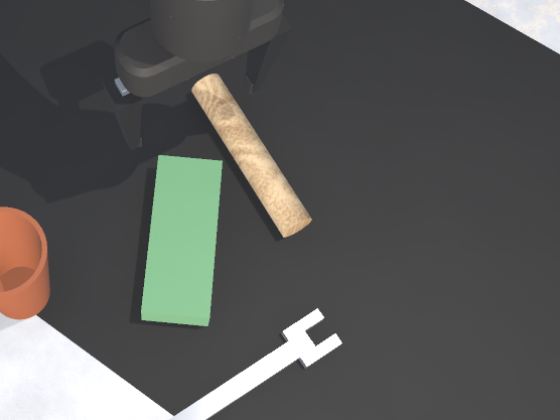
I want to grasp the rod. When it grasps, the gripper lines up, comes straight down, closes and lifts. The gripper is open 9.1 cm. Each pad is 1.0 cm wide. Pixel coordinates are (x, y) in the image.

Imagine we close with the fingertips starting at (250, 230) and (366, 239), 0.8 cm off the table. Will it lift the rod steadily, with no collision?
No
